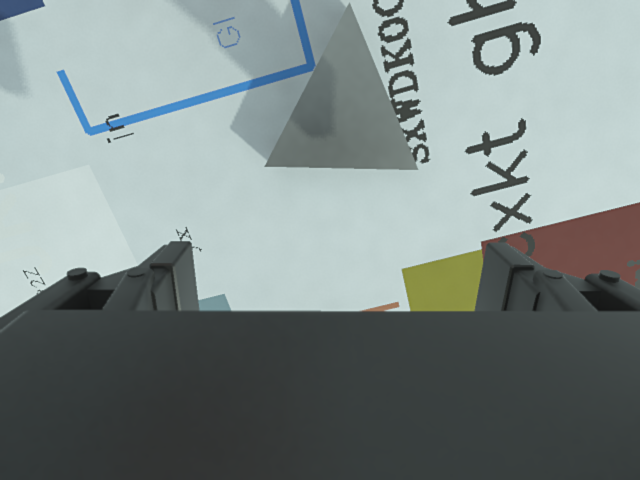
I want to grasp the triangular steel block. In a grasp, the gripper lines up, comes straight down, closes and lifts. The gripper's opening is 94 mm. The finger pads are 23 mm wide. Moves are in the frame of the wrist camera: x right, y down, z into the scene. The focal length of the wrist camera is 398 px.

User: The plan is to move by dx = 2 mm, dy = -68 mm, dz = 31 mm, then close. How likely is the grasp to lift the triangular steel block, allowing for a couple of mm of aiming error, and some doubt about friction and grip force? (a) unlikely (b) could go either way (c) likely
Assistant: b

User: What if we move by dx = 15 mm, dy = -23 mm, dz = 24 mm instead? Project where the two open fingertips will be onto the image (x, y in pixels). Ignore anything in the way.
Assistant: (254, 213) and (494, 215)

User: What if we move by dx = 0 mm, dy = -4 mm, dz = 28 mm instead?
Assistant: (217, 260) and (452, 262)

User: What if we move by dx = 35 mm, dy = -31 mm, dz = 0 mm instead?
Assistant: (303, 181) and (585, 184)

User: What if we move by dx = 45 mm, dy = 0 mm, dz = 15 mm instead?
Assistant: (332, 273) and (585, 274)
